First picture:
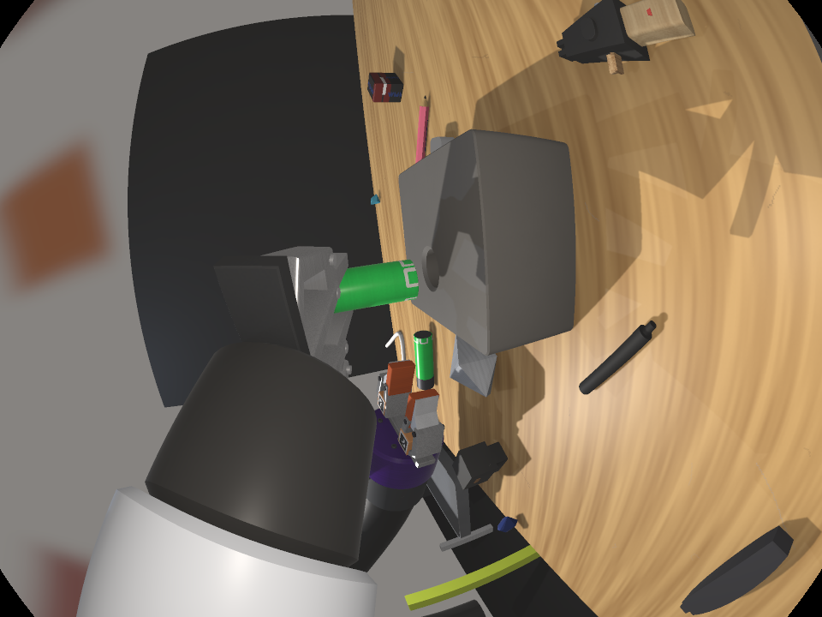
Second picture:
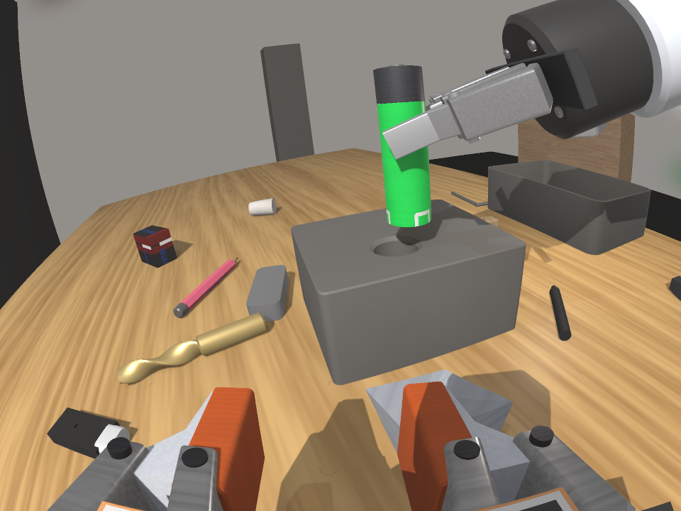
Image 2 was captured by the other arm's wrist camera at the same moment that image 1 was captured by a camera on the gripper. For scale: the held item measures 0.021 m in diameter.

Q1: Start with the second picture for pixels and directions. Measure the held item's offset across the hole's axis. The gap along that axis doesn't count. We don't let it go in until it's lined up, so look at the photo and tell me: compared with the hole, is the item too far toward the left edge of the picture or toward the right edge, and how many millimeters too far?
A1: Toward the right edge, 7.2 mm
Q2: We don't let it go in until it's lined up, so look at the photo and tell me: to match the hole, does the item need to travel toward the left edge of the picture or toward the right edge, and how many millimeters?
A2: Toward the left edge, 7.2 mm
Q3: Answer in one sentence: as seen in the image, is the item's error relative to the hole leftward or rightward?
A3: Its error is rightward.
